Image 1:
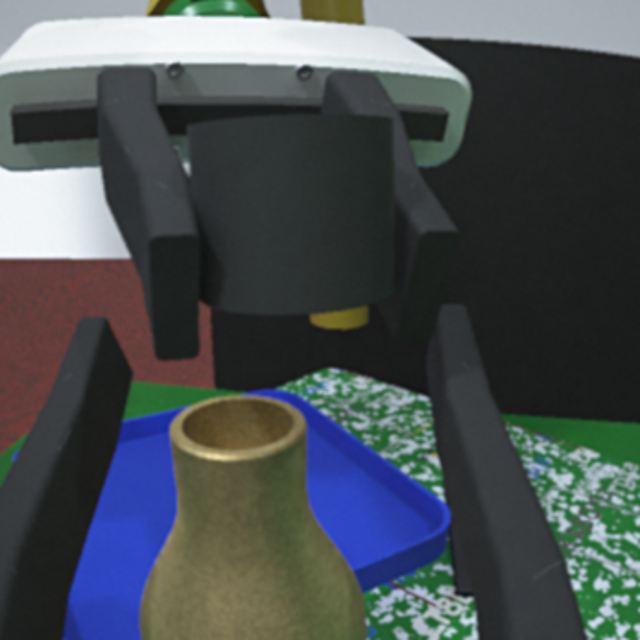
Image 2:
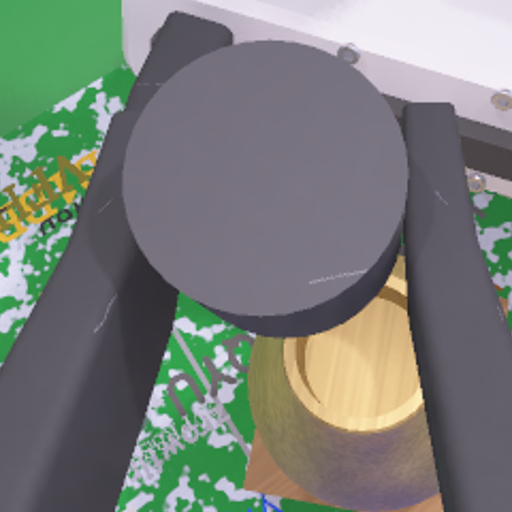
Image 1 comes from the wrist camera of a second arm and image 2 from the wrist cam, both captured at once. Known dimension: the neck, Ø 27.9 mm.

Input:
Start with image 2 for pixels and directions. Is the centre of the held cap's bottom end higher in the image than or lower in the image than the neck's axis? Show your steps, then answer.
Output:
Lower end at (288, 223), neck at (362, 348)
Gap along the axis ≈ 30.3 mm
Pushed straight on, it lands at (309, 266)
Its miss has a component of 82.2 px toward the top of the picture
Scale that way ≈ 5.85 px/mm
Offset = 82.2 / 5.85 = 14.1 mm
Answer: higher
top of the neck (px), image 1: (237, 422)
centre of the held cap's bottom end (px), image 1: (296, 290)
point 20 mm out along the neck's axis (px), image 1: (232, 328)
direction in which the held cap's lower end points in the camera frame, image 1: [0.03, 0.95, 0.32]
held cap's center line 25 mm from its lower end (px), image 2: (268, 179)
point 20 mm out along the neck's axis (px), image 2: (356, 332)
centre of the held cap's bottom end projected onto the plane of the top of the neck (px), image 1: (297, 451)
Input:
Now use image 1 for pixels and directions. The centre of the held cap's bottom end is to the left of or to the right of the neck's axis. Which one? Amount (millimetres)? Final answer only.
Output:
right, 11.4 mm
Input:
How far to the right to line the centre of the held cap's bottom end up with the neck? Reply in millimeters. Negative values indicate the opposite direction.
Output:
-11.4
